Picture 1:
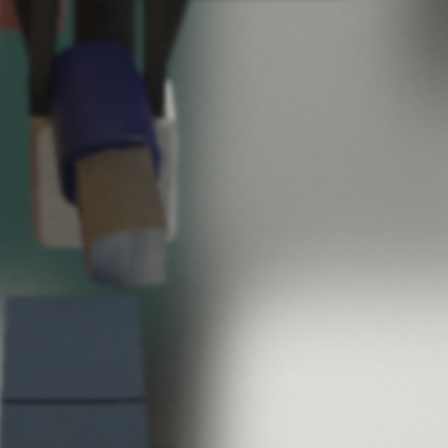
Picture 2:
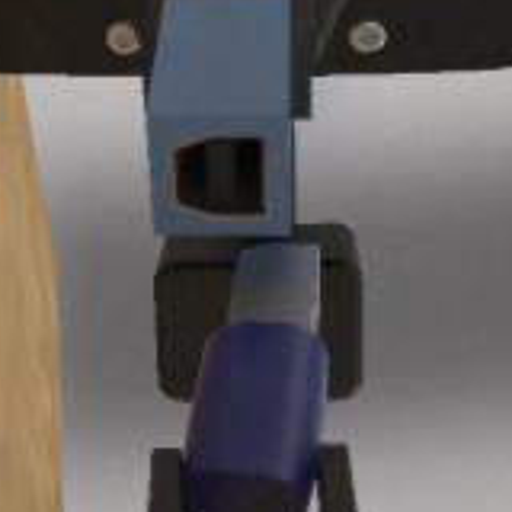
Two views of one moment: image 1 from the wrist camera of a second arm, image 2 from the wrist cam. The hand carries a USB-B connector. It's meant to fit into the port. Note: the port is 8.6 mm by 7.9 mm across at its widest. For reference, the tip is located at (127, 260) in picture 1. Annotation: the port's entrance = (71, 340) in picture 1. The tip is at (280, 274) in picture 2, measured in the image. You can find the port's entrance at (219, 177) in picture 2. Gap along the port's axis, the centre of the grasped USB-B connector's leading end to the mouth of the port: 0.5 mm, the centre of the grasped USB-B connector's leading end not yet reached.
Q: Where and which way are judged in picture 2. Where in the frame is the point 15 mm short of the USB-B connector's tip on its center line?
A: (263, 385)
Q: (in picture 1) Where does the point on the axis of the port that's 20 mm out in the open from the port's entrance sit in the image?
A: (70, 208)
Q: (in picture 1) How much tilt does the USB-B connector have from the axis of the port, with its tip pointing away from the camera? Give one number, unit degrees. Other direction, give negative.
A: 1.4
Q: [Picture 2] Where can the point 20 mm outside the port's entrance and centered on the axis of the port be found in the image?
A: (209, 322)
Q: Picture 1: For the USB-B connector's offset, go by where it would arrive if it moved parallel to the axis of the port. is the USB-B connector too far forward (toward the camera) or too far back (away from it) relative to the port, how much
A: too far forward, 10.8 mm
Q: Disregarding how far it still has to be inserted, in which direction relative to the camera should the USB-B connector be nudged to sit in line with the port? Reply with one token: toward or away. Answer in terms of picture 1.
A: away
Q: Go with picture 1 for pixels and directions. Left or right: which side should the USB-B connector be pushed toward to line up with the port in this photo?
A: left
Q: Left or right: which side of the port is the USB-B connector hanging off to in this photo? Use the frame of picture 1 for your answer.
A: right
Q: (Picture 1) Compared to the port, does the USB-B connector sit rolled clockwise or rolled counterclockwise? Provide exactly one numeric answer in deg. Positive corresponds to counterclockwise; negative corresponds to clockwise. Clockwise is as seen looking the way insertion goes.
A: 0.0
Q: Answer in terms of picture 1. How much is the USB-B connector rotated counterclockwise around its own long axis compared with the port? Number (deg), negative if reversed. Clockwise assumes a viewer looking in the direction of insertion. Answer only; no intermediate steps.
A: 0.0
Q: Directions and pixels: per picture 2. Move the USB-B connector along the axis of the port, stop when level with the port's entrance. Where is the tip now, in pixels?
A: (280, 270)
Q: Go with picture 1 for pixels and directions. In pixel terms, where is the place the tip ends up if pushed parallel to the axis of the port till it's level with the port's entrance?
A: (128, 264)
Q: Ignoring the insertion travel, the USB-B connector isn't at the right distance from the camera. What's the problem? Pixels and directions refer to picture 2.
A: It's too far from the camera.
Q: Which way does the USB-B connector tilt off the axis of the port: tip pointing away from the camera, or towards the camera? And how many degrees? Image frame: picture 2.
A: 1.5° towards
